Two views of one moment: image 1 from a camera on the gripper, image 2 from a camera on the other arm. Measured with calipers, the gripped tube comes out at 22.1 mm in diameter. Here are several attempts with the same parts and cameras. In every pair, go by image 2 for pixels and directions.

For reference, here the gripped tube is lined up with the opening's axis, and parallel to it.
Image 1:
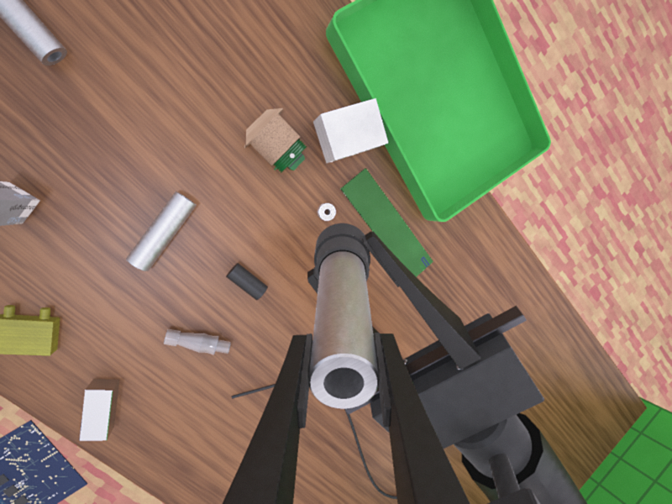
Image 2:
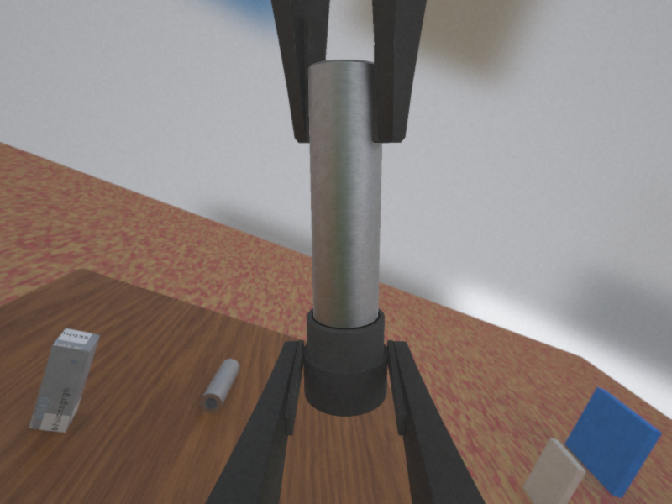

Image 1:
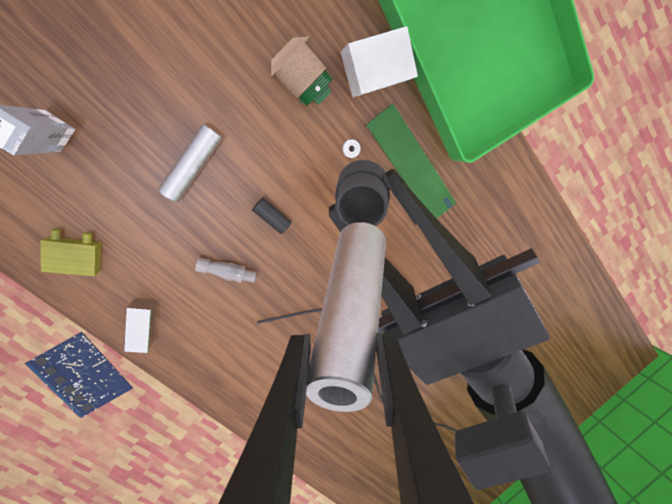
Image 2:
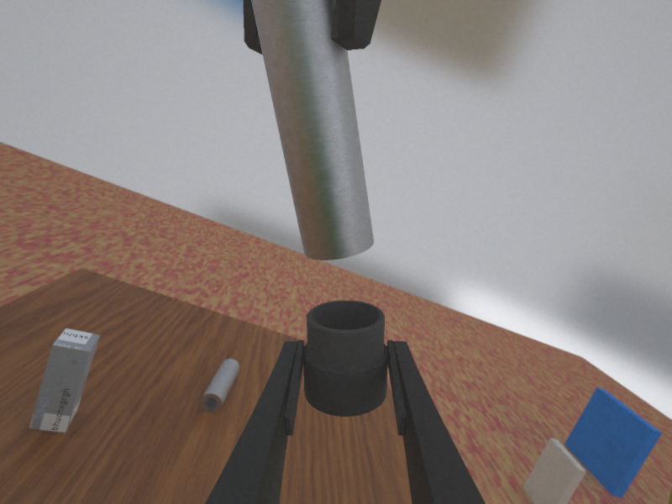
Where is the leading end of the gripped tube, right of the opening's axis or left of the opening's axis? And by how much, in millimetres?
2.2 mm left
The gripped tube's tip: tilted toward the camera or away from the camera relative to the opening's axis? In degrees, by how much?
5° away
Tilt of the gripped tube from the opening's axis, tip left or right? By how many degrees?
9° right
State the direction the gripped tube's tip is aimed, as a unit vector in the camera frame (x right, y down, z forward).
[0.15, 0.92, 0.35]

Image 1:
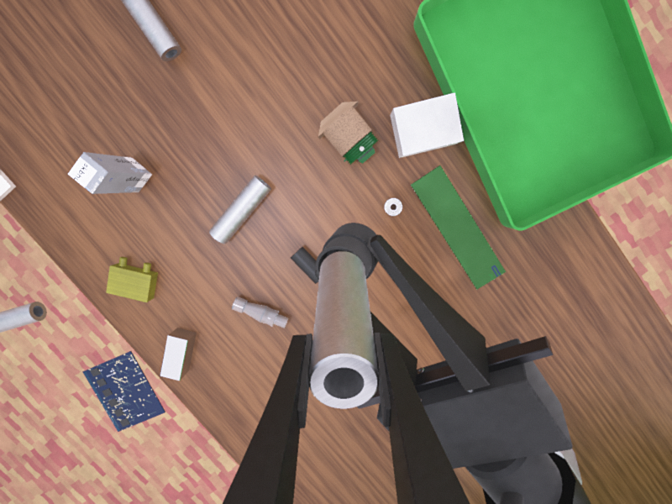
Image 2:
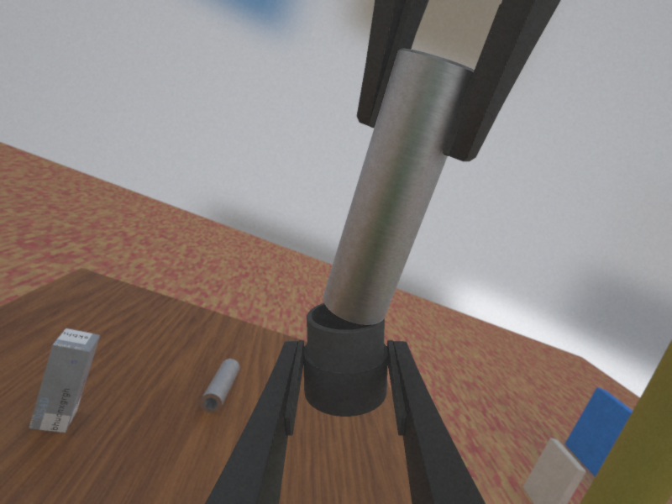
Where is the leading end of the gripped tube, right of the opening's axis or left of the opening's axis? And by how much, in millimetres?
2.9 mm right
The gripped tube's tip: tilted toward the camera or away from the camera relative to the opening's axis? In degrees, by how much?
9° away
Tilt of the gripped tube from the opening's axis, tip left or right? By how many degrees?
16° left
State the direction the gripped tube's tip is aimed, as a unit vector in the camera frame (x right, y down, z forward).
[-0.28, 0.87, 0.40]
